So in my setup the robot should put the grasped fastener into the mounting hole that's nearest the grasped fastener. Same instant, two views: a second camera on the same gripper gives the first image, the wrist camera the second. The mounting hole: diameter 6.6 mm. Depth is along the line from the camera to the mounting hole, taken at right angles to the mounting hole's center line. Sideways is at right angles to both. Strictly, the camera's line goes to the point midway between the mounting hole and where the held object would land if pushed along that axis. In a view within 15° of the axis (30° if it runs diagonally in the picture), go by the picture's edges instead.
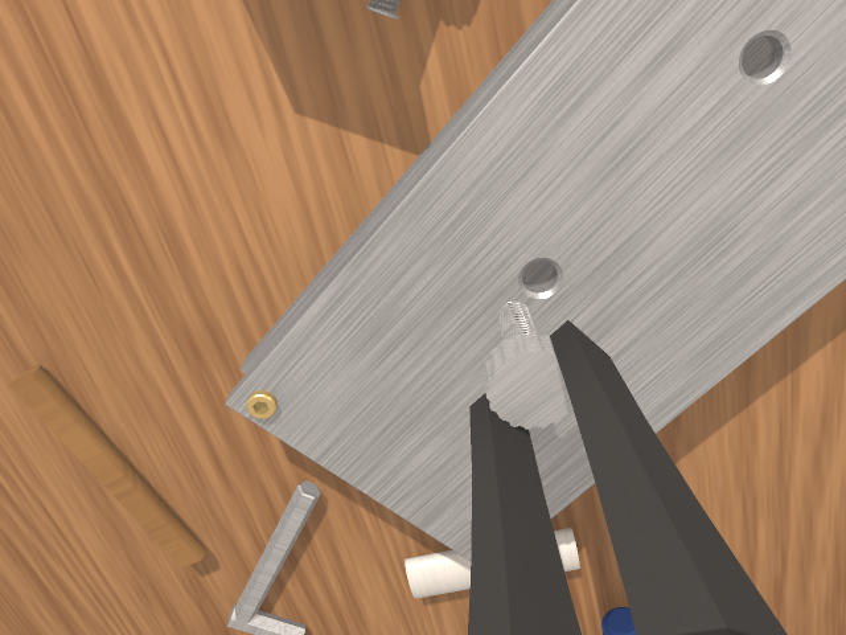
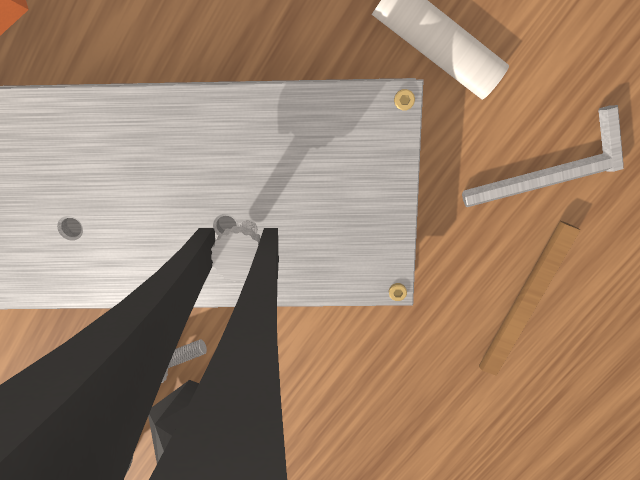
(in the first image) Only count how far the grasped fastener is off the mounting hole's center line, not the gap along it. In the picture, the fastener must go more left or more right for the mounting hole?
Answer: More right
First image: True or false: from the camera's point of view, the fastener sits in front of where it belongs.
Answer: False
